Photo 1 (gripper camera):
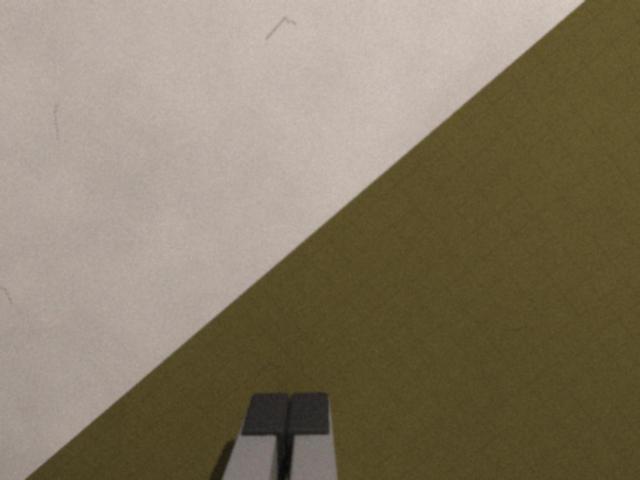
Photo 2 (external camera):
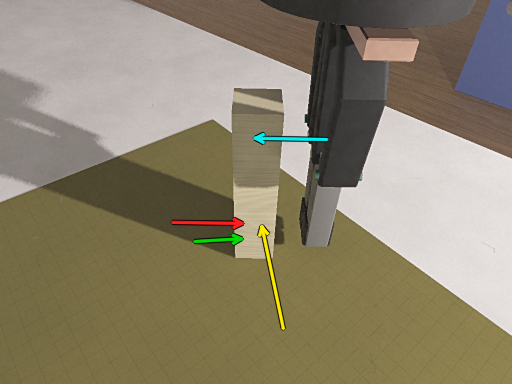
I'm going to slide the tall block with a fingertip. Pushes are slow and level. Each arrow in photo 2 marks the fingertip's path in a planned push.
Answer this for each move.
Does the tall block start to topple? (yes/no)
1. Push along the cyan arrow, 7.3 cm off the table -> yes
